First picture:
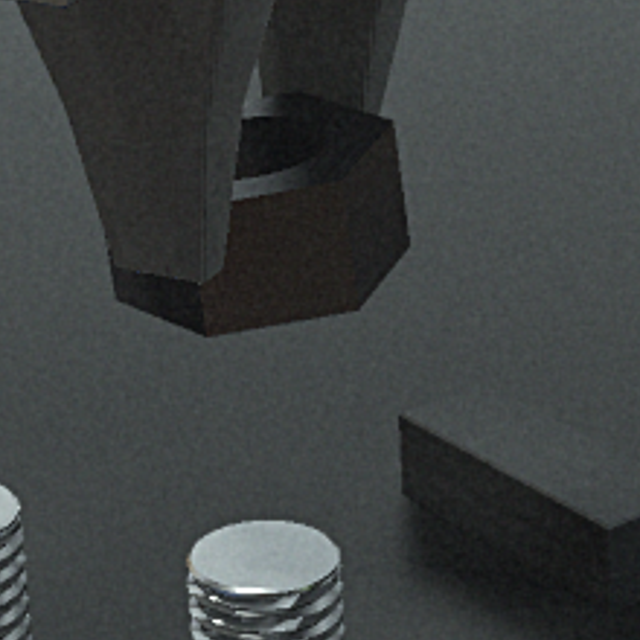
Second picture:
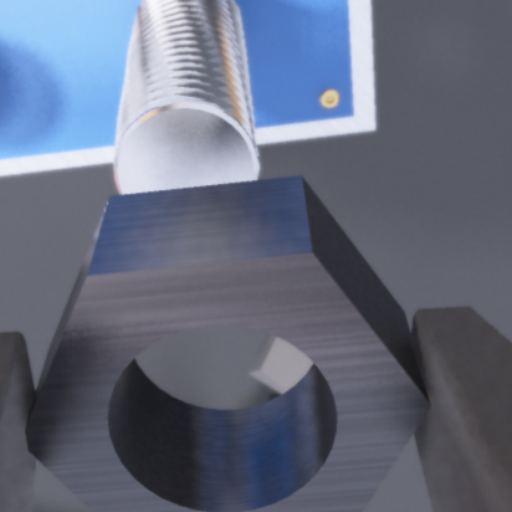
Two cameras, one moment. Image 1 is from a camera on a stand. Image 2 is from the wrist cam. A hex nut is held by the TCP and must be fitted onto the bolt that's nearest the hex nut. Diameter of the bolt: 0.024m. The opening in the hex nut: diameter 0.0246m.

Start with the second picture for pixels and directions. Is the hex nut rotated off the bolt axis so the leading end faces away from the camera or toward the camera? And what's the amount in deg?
4° away
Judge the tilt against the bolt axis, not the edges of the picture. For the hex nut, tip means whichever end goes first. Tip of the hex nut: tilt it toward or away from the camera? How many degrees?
Toward, 4°
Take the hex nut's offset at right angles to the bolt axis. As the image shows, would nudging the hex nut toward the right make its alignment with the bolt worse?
Yes
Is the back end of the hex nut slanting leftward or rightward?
It slants leftward.
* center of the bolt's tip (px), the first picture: [262, 553]
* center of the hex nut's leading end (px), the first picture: [263, 274]
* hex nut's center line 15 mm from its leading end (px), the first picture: [249, 181]
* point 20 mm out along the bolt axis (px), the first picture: [255, 434]
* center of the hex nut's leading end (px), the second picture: [224, 328]
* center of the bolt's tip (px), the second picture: [185, 172]
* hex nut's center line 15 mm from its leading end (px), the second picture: [223, 396]
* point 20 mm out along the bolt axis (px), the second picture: [185, 233]
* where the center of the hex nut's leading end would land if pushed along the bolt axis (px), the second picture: [217, 172]
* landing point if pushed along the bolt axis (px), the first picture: [279, 539]
